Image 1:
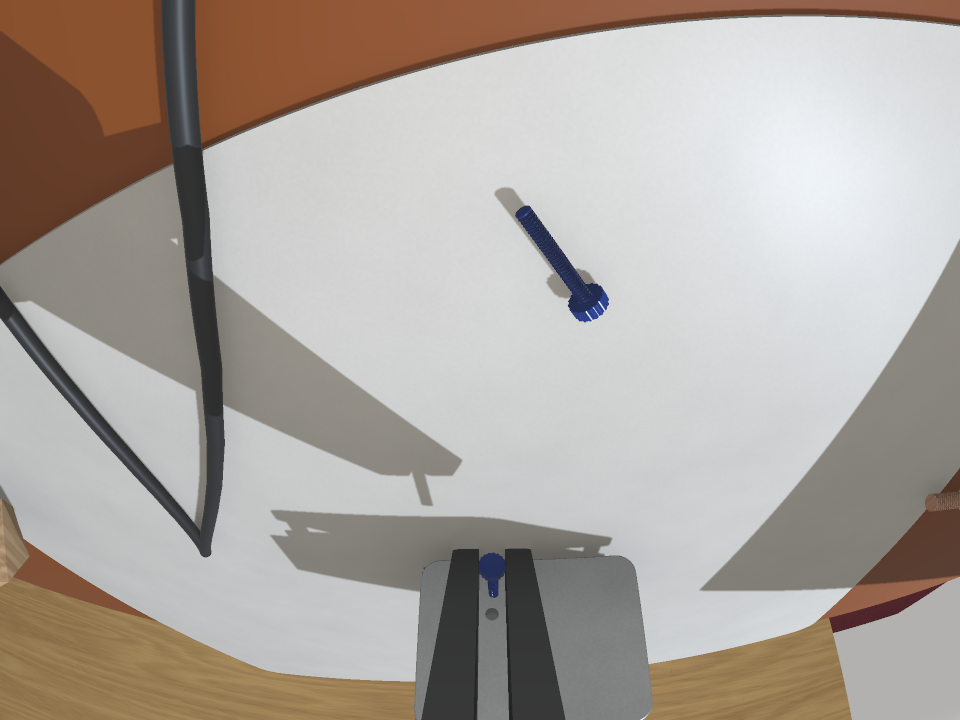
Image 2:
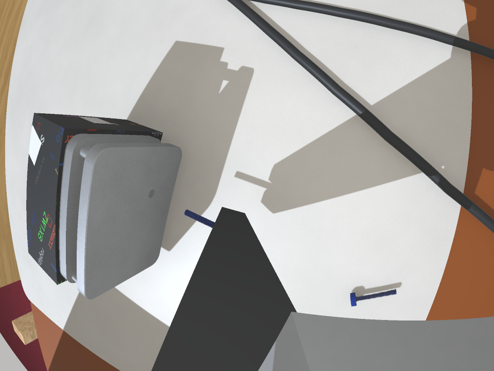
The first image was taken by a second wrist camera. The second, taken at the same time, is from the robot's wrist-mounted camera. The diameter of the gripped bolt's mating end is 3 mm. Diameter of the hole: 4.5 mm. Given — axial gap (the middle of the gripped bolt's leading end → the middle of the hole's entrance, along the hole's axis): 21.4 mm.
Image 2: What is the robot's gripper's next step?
It's lined up and straight, so push it straight in.
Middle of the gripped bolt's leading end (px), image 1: (493, 593)
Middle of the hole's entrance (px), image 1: (491, 614)
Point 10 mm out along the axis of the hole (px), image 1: (491, 605)
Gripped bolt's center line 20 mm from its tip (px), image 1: (492, 570)
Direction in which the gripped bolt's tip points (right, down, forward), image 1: [0.03, 0.69, 0.72]
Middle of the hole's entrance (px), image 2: (151, 193)
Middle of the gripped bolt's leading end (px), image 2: (185, 212)
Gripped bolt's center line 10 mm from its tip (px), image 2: (203, 220)
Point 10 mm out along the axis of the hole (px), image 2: (167, 201)
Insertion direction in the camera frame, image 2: [-0.89, -0.36, 0.27]
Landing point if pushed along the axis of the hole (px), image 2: (151, 194)
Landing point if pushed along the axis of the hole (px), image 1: (493, 613)
